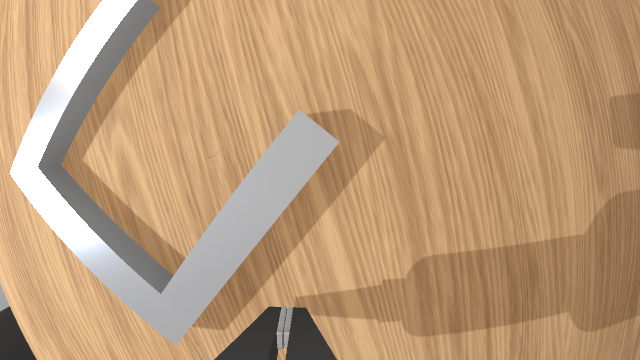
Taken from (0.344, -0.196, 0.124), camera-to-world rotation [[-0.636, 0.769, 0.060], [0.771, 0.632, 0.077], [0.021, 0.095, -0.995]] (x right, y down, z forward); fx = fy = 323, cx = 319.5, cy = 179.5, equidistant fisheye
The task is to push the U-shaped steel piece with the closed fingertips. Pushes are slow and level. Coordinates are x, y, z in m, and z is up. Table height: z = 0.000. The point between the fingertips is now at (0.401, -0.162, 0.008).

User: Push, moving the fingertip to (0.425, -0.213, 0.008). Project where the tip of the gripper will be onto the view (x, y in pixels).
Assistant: (158, 275)

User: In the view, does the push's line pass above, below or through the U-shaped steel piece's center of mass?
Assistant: Below it

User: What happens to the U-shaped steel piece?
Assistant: It slides, and turns clockwise by about 15° (seen from above).
